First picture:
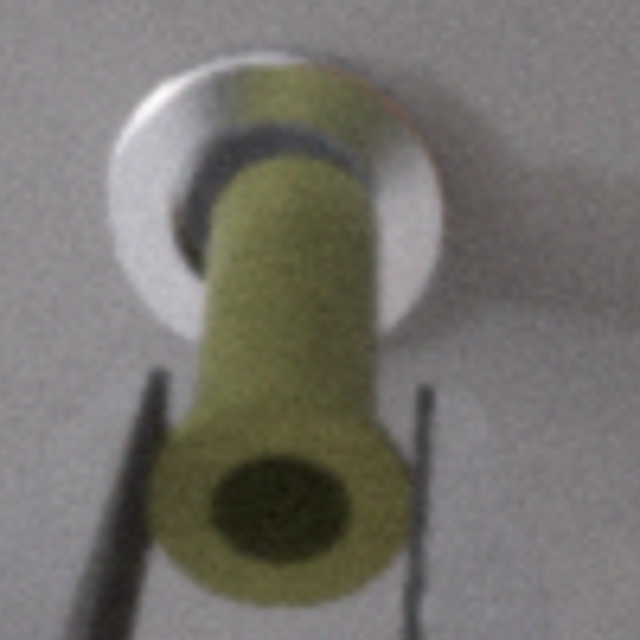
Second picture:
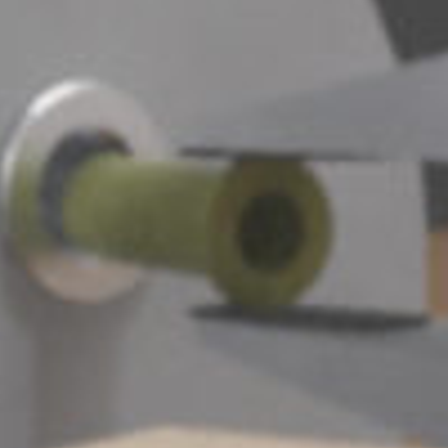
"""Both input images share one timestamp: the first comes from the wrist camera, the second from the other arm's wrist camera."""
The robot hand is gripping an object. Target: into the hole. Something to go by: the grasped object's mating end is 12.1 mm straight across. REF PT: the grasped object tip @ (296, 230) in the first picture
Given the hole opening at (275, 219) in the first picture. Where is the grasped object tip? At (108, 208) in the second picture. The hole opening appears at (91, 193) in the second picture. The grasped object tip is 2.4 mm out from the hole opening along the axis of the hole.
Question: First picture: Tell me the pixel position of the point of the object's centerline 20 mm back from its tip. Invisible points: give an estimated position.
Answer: (286, 400)
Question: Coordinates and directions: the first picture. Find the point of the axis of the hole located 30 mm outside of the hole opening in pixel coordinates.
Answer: (240, 432)
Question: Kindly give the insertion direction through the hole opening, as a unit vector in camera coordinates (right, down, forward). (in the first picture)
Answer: [0.03, -0.54, 0.84]
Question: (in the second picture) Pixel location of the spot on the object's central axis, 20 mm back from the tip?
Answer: (210, 223)
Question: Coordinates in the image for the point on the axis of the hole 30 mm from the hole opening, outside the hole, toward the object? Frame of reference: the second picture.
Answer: (272, 202)
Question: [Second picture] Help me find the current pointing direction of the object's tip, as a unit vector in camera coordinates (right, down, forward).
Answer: [-0.59, -0.08, 0.81]
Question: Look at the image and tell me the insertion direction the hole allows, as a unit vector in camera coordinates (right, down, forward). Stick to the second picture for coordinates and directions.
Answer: [-0.68, -0.03, 0.73]
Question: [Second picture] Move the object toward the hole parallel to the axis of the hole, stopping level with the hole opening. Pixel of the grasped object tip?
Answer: (94, 207)
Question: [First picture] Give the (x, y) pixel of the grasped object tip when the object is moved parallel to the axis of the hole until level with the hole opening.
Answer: (298, 215)
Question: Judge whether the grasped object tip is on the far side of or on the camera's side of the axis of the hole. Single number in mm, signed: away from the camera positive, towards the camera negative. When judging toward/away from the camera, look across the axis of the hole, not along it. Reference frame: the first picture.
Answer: -0.6
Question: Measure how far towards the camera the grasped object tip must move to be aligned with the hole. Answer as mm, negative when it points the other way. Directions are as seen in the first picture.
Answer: -0.6
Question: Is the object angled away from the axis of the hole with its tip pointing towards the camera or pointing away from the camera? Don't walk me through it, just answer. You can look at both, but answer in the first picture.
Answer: Towards
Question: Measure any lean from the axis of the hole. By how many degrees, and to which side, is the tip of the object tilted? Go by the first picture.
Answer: 3° to the left
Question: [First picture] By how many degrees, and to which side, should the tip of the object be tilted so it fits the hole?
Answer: 3° to the right
